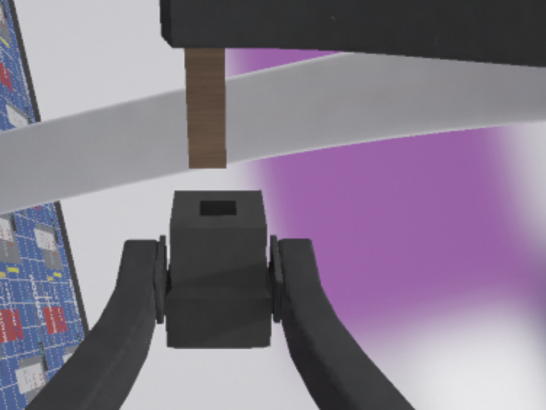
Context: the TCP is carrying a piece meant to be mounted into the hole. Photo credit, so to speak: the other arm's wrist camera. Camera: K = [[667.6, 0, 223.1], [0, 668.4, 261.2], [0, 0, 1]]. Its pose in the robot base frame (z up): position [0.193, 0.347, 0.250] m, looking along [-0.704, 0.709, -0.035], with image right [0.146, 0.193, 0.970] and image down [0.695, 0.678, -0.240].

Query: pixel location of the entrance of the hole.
[218, 207]
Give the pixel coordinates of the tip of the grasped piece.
[207, 161]
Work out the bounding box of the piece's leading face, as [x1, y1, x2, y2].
[189, 154, 226, 168]
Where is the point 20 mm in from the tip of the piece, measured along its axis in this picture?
[205, 62]
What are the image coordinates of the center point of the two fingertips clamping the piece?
[164, 3]
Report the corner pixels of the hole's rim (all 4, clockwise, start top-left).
[200, 200], [235, 200], [236, 215], [199, 215]
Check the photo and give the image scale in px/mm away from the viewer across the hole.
1.9
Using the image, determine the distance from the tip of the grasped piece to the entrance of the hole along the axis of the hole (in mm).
11.6 mm
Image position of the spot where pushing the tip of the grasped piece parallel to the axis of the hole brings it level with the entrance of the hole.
[208, 213]
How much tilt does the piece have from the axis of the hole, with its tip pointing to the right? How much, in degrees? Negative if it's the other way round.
1
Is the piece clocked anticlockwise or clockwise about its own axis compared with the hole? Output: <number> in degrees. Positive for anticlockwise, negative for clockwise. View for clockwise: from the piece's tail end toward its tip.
0
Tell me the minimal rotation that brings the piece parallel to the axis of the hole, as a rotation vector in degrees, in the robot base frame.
[-1, 0, -2]
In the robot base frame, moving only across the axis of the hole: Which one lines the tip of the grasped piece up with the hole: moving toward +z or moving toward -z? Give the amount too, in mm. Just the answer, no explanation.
+z, 2.2 mm
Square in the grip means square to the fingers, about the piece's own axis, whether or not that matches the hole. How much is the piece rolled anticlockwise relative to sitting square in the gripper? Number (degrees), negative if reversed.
0
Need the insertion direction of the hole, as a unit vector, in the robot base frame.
[0.28, 0.93, -0.23]
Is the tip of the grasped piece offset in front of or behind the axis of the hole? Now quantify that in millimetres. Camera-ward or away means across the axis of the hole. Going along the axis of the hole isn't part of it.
In front, 2.9 mm
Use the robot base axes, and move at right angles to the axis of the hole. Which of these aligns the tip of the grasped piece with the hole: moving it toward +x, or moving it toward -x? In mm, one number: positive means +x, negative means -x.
-2.5
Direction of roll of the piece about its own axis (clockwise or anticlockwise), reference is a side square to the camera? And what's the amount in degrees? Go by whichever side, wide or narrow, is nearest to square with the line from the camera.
Clockwise, 1°
